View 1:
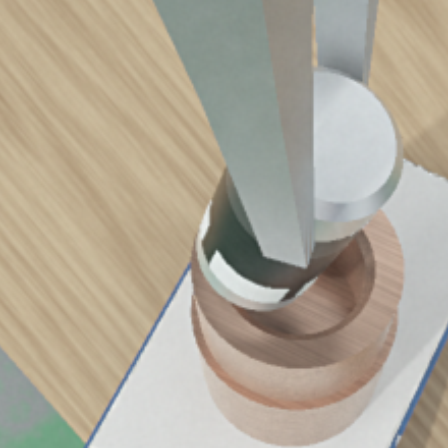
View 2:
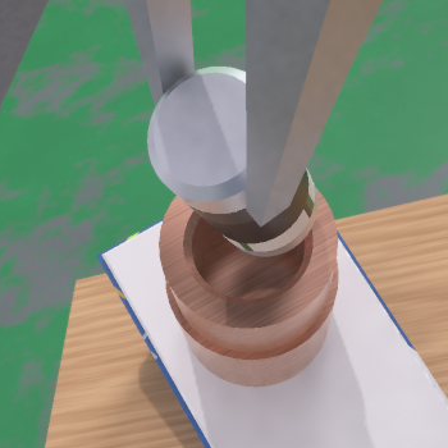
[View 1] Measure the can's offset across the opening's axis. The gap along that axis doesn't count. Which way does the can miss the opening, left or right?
left

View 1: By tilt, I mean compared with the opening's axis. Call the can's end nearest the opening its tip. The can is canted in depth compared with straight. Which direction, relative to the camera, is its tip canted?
Away from the camera

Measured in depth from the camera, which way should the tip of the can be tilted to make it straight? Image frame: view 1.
Toward the camera

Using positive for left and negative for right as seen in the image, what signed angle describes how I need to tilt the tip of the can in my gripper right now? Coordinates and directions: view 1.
-14°

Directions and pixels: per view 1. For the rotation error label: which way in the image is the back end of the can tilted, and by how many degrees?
Right, 14°
